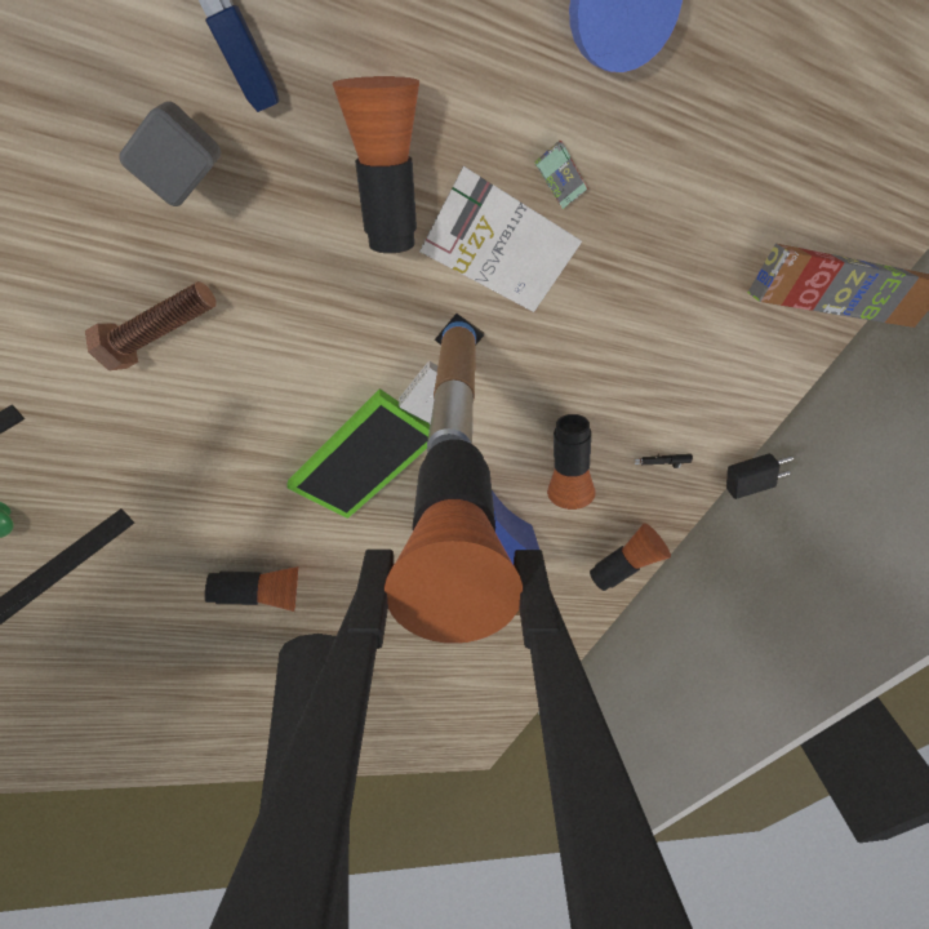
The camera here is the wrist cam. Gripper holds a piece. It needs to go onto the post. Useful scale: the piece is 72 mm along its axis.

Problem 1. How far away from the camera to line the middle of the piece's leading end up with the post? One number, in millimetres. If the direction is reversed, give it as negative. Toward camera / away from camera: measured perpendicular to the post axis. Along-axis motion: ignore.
6.1

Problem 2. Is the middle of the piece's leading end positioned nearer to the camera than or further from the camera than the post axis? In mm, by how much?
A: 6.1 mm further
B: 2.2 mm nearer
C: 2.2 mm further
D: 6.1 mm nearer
D

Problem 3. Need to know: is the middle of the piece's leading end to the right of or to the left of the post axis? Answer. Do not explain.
Right

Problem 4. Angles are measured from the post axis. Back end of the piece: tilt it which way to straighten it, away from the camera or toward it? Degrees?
Away from the camera, 3°

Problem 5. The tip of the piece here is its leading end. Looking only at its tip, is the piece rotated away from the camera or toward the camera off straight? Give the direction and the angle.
Away from the camera, 3°

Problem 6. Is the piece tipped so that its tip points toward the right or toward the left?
Its tip points toward the left.

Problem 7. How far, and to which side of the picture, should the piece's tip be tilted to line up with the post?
2° to the right

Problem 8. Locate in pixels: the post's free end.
[449, 450]

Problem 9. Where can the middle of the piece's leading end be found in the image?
[454, 466]

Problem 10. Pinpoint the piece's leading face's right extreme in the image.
[485, 468]

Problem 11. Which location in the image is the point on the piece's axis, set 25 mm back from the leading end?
[454, 501]

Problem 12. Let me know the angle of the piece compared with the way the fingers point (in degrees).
0

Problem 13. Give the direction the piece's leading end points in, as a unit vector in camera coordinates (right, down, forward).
[-0.01, -0.51, 0.86]

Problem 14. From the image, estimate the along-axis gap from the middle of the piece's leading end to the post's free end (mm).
21.2

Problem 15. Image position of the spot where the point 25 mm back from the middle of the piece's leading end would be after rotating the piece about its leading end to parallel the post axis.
[451, 504]

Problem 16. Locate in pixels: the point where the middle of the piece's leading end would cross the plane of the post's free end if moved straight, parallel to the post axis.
[456, 438]
